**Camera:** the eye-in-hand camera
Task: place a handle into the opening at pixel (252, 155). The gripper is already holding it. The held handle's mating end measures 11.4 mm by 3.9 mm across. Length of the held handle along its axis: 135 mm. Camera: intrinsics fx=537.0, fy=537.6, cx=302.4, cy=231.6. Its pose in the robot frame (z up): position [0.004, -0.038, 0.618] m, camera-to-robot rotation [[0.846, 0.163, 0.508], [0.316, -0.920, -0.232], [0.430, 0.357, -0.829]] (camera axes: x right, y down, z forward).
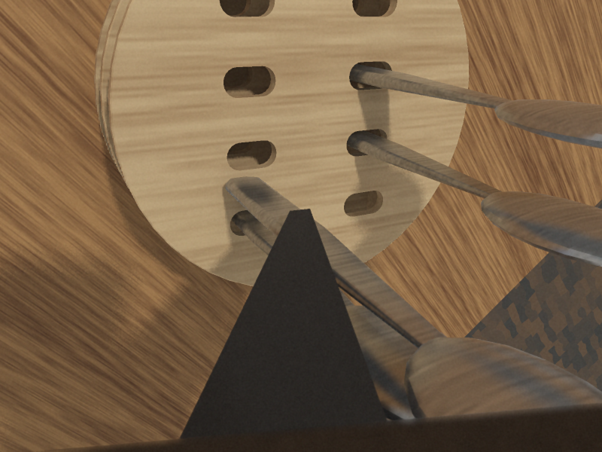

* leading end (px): (239, 181)
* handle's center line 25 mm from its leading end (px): (270, 207)
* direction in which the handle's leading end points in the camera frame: [-0.43, -0.36, 0.83]
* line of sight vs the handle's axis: 25°
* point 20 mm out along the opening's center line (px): (277, 172)
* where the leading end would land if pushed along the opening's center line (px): (238, 180)
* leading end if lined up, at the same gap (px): (252, 155)
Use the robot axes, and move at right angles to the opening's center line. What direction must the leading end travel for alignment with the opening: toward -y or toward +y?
+y
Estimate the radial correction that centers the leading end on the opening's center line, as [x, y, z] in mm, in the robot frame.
[1.7, 8.6, 0.0]
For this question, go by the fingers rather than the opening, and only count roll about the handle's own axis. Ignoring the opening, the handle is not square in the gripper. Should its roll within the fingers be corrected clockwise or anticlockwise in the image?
Anticlockwise
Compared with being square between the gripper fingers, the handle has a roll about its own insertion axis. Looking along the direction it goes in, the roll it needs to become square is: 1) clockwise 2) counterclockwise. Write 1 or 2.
2
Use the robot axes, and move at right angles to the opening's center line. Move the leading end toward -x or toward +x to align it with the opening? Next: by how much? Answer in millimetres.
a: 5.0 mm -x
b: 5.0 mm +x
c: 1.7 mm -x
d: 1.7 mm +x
d
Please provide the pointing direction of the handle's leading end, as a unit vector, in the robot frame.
[0.00, 0.00, -1.00]
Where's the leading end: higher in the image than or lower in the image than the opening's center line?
lower
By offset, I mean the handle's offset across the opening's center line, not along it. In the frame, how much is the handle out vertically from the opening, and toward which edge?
7.4 mm, toward the bottom edge
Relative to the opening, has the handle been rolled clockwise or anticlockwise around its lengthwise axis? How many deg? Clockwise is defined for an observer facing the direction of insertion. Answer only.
0°
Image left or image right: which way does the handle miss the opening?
Image left
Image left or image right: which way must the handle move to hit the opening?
Image right
